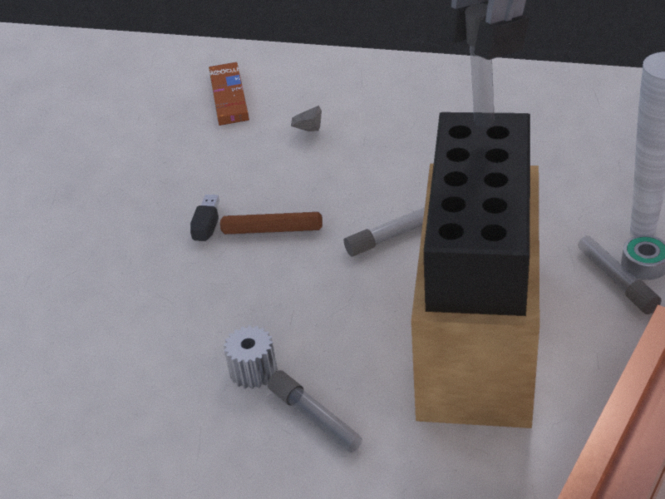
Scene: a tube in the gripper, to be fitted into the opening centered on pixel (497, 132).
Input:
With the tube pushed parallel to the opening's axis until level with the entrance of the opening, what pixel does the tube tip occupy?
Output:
[483, 141]
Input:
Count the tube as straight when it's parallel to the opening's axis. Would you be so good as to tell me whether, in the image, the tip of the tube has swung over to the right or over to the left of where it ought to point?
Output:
It has swung 3.0° over to the right.
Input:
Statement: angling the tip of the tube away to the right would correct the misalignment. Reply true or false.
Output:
false
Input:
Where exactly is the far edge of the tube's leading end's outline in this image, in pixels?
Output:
[484, 116]
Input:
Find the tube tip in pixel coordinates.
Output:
[484, 121]
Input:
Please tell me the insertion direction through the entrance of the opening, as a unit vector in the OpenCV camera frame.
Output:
[0.08, 0.74, 0.67]
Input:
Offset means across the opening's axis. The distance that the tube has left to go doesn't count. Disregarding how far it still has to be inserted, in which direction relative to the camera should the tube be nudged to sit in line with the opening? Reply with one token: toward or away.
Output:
away
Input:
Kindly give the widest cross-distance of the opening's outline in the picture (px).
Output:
23 px
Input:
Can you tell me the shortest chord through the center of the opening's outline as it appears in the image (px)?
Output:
13 px
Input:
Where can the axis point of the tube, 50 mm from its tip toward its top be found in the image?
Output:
[479, 22]
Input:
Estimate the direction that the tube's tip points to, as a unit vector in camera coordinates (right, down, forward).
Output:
[0.14, 0.72, 0.68]
